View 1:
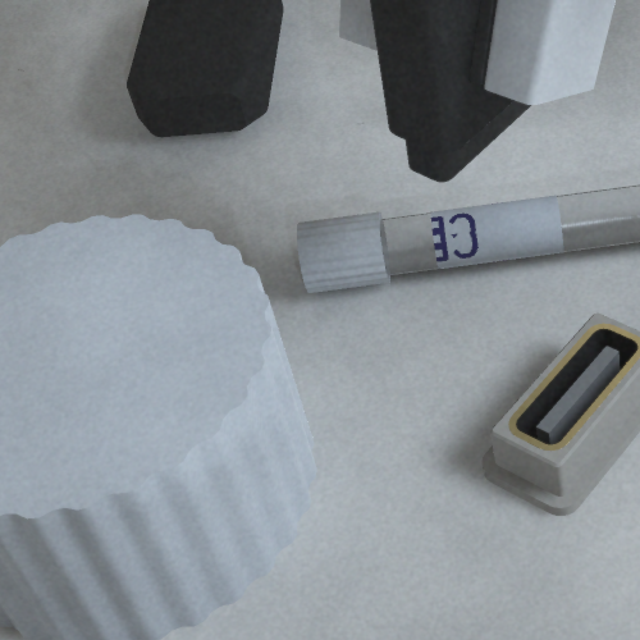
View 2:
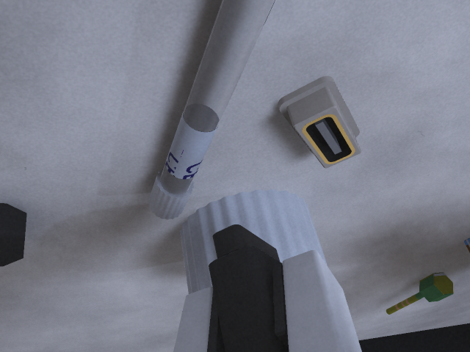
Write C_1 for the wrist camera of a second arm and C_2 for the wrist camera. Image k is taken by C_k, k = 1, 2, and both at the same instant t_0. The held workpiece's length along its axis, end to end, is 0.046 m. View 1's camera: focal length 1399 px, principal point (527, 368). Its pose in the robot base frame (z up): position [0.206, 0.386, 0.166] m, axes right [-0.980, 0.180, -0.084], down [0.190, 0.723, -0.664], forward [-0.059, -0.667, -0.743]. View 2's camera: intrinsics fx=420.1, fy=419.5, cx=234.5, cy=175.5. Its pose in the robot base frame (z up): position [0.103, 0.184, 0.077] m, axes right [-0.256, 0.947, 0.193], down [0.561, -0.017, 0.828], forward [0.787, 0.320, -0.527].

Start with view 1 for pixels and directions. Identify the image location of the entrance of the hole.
(578, 384)
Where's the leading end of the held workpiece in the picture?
(472, 133)
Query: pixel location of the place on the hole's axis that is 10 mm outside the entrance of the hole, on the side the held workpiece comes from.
(574, 339)
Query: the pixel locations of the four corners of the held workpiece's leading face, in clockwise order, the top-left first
(403, 168), (498, 83), (539, 100), (445, 186)
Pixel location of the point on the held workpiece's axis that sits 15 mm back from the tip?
(465, 49)
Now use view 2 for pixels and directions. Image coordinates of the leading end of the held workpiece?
(246, 242)
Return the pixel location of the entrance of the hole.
(330, 141)
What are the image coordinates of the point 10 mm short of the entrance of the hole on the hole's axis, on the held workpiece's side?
(341, 169)
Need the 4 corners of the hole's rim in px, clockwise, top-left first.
(303, 127), (330, 114), (353, 153), (329, 163)
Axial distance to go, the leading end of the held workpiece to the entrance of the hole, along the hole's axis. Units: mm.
26.5 mm
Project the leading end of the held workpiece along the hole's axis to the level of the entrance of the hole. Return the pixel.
(227, 158)
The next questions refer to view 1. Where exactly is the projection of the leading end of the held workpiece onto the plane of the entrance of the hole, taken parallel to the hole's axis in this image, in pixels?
(491, 262)
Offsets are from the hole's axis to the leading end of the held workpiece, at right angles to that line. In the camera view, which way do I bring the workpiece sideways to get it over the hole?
To the right
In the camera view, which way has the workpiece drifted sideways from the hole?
To the left
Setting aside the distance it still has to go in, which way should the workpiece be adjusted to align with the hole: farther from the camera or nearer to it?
Nearer
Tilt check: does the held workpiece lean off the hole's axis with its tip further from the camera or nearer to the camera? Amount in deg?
Further, 1 deg
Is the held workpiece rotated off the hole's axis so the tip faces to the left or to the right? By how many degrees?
Left, 2 deg
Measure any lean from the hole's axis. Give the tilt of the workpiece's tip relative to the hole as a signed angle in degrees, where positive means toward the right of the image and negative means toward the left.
-2°
